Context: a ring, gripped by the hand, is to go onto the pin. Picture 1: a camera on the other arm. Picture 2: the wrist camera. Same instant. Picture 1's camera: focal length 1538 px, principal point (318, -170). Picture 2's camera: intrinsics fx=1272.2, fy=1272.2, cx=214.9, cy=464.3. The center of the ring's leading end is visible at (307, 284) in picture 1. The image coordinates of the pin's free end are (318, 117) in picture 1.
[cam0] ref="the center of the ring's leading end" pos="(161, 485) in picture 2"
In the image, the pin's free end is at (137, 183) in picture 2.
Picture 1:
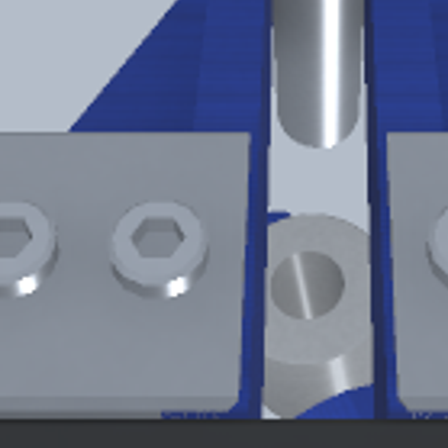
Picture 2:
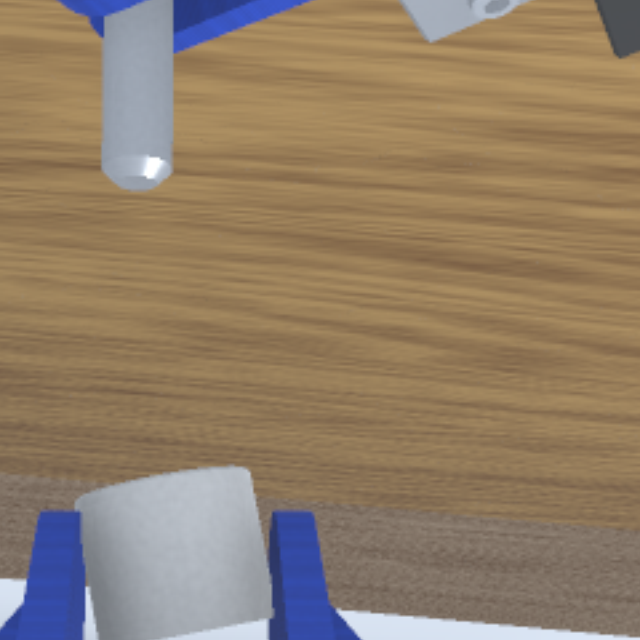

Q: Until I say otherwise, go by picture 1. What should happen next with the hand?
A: Swing the ring's back end 6 degrees left and 9 degrees away from the camera, pivoting on its leading end. Move the ring 1.1 mm right and 3.5 mm away from the camera. Then push it straight on.
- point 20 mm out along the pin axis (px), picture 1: (318, 211)
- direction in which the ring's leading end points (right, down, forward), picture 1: [-0.10, -0.71, -0.69]
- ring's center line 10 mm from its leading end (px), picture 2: (181, 592)
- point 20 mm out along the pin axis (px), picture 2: (135, 384)
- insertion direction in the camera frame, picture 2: [0.00, -0.99, 0.15]
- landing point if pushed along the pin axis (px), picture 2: (163, 173)
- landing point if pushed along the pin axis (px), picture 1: (305, 155)

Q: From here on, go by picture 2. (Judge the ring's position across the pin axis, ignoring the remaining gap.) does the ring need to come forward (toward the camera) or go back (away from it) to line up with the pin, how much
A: back, 2.7 mm
